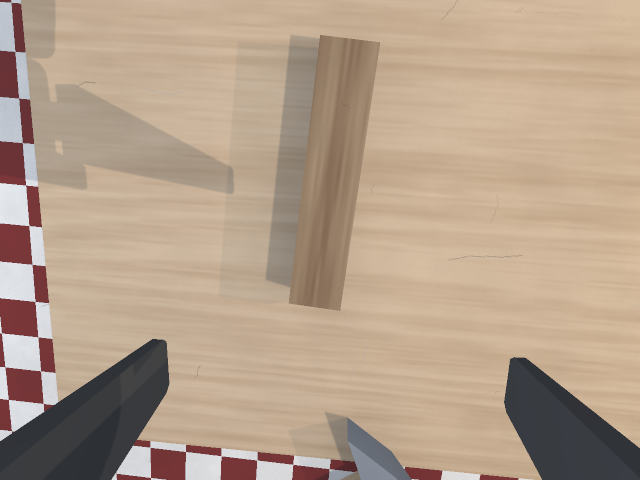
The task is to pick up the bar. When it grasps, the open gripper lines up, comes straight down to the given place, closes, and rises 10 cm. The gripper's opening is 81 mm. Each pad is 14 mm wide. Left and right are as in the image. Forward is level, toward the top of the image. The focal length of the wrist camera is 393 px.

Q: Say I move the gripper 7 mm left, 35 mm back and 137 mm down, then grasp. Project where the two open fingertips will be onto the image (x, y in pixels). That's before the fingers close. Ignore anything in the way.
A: (260, 297) and (395, 303)

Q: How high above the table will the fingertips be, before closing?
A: 7 mm

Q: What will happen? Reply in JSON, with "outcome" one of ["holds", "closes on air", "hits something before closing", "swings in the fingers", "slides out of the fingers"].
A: {"outcome": "holds"}

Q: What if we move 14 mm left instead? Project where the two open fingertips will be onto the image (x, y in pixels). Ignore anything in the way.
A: (112, 361) and (446, 378)

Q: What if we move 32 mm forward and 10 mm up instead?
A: (132, 244) and (546, 260)

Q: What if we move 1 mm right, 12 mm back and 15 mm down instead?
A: (197, 371) and (483, 387)

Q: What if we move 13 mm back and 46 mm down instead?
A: (226, 329) and (450, 340)

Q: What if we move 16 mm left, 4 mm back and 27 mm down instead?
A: (157, 327) and (415, 340)

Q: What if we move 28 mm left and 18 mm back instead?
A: (67, 421) and (382, 441)
